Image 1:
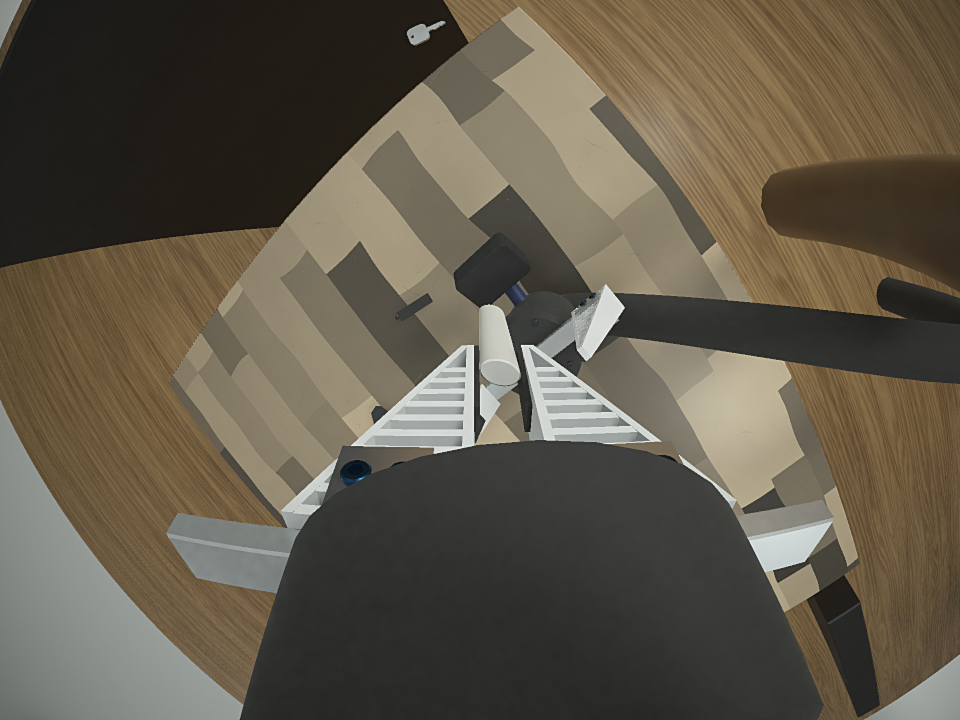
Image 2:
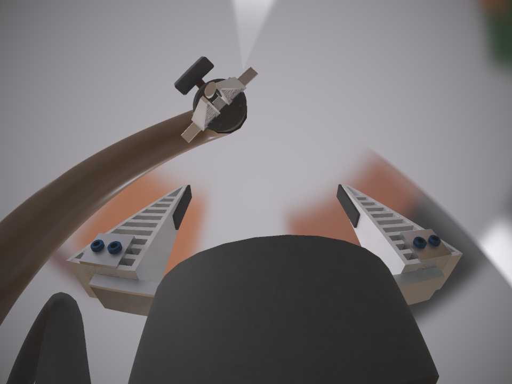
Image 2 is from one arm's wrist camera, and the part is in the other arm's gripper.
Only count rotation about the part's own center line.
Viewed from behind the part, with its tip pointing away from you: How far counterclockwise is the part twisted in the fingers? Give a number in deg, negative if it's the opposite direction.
-16
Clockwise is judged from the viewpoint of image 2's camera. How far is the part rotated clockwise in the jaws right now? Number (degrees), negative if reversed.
-16
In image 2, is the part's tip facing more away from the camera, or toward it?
toward
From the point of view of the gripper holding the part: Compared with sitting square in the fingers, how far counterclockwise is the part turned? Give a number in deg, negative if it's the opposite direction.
-16
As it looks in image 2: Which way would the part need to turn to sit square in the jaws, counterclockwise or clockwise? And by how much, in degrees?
clockwise, 16°
